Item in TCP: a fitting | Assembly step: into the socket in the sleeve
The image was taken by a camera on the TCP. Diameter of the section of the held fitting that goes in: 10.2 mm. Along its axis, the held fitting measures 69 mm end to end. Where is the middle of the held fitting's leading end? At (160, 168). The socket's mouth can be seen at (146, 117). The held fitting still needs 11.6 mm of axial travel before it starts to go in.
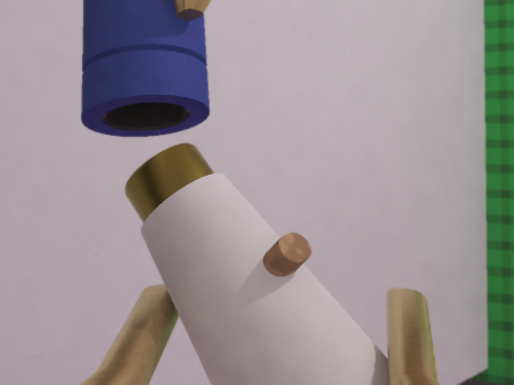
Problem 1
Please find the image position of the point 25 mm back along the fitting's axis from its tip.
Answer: (272, 339)
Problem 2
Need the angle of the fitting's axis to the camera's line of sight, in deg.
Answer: 70°
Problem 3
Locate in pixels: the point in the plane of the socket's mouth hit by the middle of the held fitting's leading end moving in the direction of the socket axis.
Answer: (157, 82)
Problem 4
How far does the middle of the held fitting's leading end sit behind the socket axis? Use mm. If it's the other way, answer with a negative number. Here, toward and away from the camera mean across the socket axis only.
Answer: -13.3
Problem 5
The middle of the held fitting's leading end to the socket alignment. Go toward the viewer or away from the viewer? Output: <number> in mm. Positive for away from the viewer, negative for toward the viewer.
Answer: 13.3
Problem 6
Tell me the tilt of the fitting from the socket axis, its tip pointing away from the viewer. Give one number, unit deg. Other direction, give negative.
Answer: 8
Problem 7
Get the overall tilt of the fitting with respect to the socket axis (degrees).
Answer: 29°
